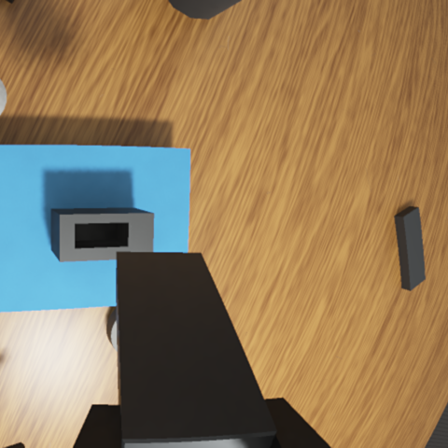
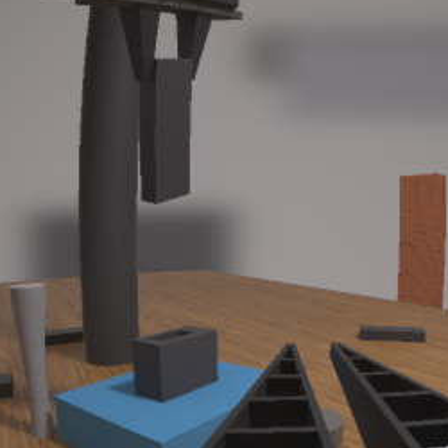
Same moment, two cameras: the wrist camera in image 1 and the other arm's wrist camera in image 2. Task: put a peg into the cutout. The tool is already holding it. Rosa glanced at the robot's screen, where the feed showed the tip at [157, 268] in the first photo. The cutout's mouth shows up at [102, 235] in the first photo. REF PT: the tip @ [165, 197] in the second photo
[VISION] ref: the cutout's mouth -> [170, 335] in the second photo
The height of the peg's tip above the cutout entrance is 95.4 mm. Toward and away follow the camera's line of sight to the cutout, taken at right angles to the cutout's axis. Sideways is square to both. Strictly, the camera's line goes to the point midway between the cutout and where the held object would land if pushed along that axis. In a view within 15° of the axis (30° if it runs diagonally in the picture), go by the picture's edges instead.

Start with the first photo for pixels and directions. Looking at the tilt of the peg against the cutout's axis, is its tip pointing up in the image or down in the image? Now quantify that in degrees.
up, 19 degrees

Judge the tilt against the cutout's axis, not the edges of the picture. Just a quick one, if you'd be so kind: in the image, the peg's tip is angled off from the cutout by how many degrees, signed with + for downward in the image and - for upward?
-19°
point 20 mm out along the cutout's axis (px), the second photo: [169, 307]
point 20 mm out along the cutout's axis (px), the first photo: [110, 240]

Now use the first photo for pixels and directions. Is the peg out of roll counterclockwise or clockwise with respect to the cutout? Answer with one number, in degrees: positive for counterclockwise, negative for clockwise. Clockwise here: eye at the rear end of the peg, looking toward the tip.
2
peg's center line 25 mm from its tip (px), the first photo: [165, 300]
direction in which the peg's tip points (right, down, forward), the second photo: [-0.06, 0.88, 0.48]
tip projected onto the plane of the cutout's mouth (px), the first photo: [99, 233]

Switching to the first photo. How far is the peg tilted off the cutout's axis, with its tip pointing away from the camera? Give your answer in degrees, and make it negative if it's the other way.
6

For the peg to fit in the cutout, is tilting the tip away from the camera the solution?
No
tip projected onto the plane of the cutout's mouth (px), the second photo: [168, 335]
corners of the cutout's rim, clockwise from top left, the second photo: [146, 338], [179, 330], [194, 332], [161, 341]
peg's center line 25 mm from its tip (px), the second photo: [165, 161]

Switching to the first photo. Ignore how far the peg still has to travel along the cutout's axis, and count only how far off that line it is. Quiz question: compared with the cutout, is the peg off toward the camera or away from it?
Toward it

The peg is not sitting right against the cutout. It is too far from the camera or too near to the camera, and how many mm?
Too near to the camera, by 1.8 mm.
